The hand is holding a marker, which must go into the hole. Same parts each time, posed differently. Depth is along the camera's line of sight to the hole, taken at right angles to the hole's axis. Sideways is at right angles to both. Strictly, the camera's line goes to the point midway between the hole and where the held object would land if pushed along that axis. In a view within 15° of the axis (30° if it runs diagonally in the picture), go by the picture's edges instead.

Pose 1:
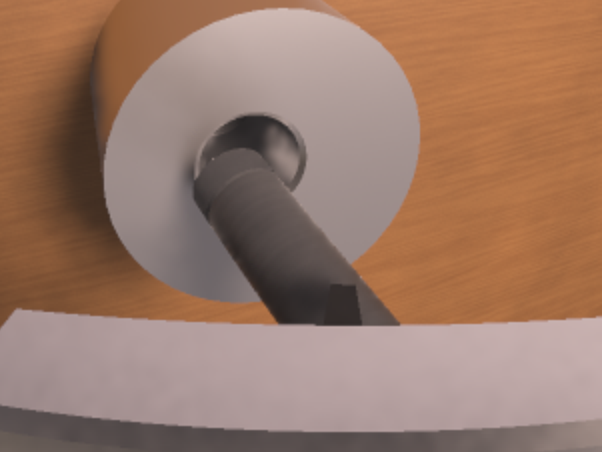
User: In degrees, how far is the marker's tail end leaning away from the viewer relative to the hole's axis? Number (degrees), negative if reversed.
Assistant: 18
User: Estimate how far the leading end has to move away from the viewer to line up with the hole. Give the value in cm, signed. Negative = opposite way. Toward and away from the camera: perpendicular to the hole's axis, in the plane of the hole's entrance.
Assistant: 0.23
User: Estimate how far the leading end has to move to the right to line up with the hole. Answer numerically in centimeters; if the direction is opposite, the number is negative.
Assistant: 0.62
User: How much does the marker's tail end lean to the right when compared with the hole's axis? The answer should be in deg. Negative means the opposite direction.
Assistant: 7

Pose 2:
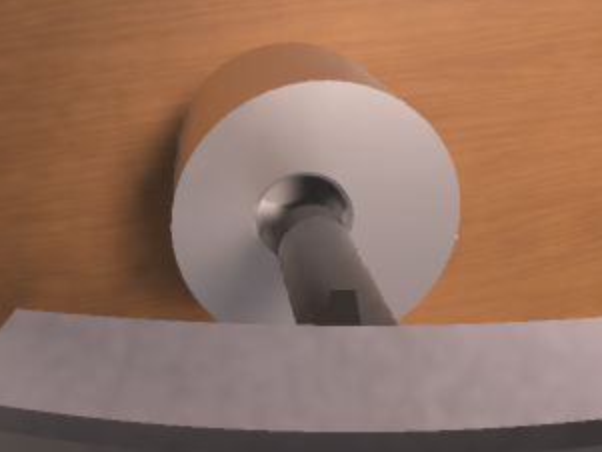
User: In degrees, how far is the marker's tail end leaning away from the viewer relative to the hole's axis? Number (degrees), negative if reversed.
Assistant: 0
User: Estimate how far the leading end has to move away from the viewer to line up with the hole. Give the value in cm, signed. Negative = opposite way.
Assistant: 0.00
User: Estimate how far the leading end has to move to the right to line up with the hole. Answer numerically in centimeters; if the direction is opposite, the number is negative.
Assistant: 0.00
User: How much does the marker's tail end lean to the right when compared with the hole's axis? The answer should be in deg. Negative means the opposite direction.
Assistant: 0

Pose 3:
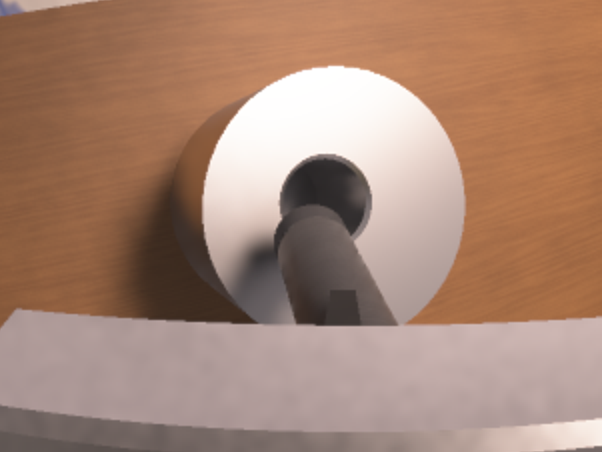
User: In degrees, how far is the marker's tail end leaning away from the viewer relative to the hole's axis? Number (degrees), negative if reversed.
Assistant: -6
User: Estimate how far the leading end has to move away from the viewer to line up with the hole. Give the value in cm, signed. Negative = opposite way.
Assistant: 0.85
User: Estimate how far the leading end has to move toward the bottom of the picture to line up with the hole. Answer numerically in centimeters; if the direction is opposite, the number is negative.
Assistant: -0.94
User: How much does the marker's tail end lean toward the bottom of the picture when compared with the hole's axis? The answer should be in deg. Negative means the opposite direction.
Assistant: 21

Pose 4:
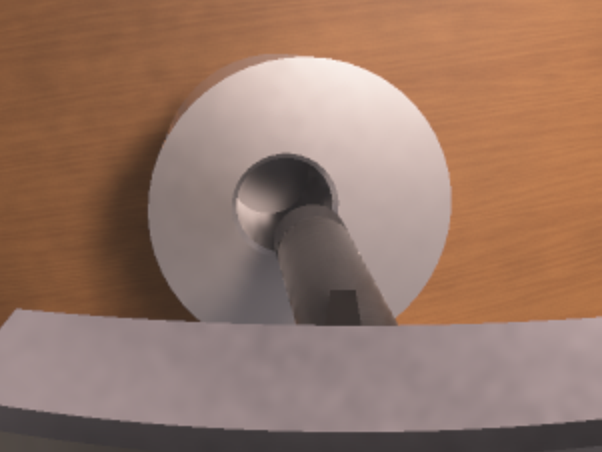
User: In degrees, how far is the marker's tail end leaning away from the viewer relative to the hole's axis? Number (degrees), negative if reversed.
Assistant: 8
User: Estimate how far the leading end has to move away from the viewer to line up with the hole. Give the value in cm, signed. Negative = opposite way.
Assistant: -0.86
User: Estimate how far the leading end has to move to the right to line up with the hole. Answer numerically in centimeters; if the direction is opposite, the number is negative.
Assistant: -0.15
